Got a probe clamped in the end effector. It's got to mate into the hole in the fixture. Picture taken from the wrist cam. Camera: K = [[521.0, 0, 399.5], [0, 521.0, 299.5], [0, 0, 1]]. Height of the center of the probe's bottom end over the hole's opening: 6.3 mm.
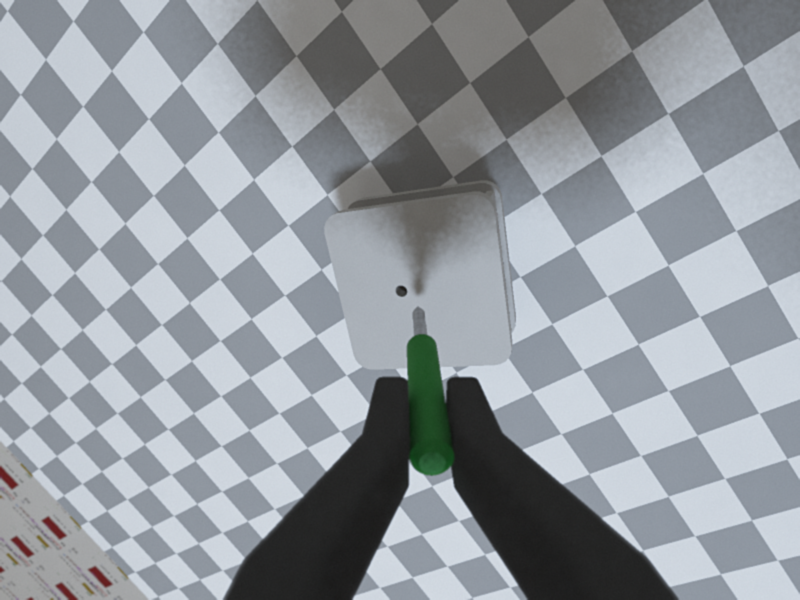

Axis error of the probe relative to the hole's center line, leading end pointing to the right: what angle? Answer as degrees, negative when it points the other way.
-15.1

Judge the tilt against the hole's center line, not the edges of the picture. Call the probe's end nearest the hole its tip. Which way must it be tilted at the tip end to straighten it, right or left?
right

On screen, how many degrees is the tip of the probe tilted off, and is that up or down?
2.6°, down

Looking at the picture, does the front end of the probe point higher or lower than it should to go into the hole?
lower

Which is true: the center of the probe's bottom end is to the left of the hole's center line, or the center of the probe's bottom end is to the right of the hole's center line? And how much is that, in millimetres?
Right, 8.2 mm

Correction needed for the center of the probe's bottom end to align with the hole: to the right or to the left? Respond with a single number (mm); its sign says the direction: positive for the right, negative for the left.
-8.2

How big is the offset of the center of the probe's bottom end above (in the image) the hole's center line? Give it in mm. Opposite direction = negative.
-3.2

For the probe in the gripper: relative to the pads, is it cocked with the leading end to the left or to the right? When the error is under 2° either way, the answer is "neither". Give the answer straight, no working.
neither
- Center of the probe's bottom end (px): (418, 307)
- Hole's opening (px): (401, 291)
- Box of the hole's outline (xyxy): [395, 285, 407, 296]
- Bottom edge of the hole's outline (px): (401, 296)
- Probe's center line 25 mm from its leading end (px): (420, 333)
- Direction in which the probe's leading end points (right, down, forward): [0.00, -0.34, 0.94]
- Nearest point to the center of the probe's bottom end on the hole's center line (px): (397, 297)
